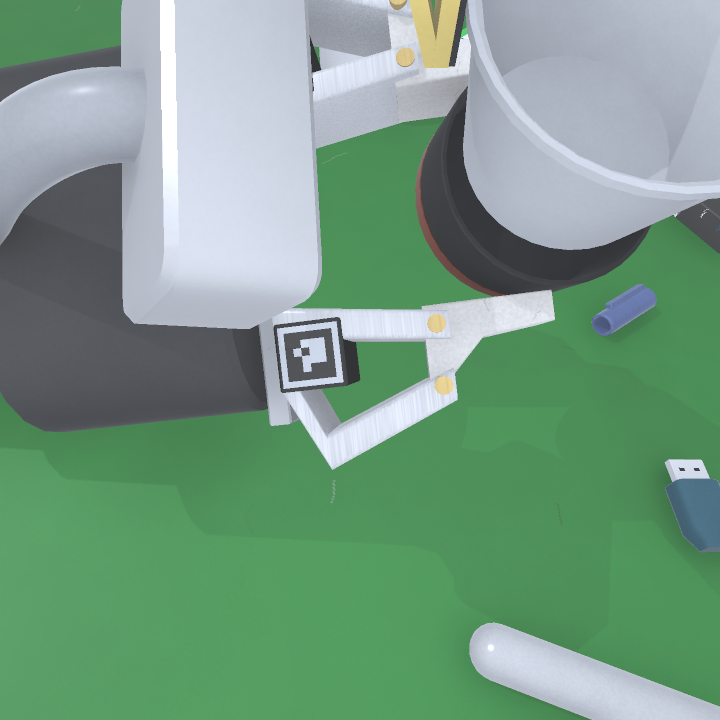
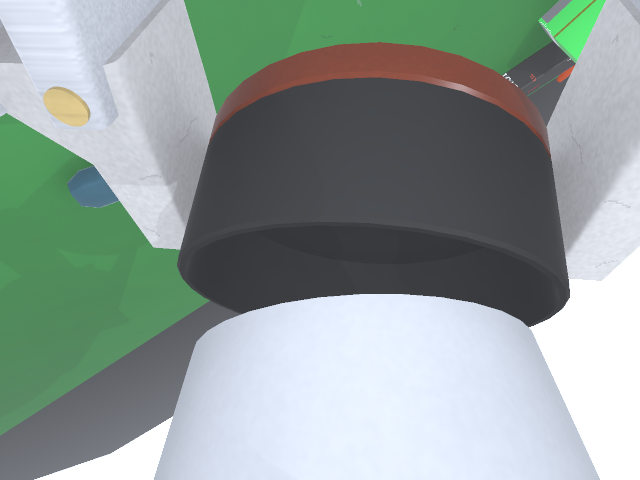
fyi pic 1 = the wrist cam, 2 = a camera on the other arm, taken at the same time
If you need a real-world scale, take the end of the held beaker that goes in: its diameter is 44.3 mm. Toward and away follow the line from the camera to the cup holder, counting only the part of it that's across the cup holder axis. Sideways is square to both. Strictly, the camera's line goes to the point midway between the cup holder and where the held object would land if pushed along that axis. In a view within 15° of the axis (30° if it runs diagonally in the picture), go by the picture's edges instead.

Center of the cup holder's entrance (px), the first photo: [555, 167]
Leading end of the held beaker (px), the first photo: [566, 149]
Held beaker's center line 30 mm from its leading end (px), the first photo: [636, 52]
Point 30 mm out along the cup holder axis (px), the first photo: [642, 103]
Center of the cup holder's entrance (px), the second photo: [361, 303]
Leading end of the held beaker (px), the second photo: [359, 364]
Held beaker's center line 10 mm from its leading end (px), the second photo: [364, 445]
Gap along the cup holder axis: 9.3 mm
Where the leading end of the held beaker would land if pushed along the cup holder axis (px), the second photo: [364, 298]
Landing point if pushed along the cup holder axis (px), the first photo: [545, 166]

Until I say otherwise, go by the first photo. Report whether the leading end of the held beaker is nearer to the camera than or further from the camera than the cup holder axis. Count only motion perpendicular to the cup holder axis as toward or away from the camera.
Nearer

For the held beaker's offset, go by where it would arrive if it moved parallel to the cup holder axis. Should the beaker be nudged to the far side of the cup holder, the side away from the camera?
Yes

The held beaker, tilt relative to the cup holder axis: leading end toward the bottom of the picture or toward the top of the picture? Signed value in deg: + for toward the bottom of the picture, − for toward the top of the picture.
+10

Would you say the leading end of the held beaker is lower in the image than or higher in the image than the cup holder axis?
Higher

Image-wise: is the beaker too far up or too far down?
Too far up

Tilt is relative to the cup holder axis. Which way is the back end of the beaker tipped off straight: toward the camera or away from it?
The back end is tipped toward the camera.

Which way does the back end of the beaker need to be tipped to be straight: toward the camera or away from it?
The back end needs to be tipped away from the camera.

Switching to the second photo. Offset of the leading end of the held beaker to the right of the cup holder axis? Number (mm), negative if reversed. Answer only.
+0.3

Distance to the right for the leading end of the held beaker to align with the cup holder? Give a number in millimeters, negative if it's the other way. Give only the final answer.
-0.3
